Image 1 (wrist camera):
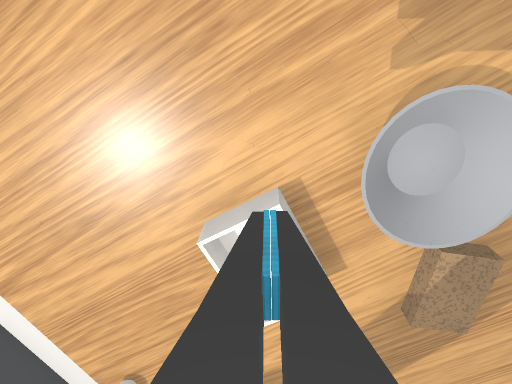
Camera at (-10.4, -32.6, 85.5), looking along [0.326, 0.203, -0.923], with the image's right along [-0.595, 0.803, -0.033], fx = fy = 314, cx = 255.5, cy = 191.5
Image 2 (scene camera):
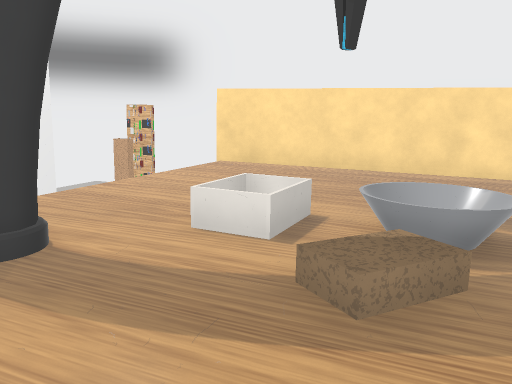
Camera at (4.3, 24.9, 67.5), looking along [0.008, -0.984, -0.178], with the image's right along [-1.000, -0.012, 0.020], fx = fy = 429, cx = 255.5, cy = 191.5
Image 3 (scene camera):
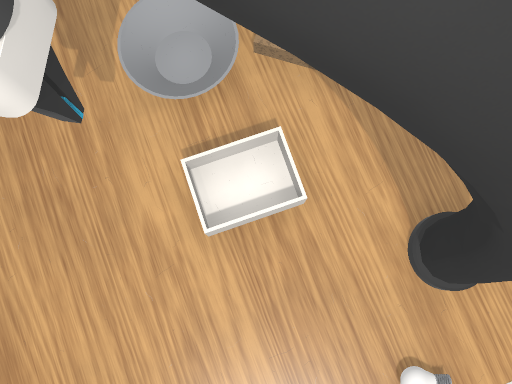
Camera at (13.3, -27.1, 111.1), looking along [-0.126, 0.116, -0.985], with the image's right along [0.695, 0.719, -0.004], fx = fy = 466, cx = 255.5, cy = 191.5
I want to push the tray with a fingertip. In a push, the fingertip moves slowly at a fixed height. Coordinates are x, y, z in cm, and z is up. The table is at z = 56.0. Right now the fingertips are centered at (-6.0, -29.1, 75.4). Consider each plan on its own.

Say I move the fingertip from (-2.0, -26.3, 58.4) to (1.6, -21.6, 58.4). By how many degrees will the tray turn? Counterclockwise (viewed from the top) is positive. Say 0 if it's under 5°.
-19

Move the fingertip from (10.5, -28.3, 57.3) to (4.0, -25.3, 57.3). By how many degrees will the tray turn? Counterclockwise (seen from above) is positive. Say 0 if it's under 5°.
-27

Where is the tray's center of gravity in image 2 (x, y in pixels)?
(255, 206)

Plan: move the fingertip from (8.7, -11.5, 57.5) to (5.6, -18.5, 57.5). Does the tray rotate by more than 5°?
No

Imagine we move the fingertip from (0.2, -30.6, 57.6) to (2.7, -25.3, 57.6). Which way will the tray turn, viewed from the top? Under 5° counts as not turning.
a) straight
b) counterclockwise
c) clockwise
a

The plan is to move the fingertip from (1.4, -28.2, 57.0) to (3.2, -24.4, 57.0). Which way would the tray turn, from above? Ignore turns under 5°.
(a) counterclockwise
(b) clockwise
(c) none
c
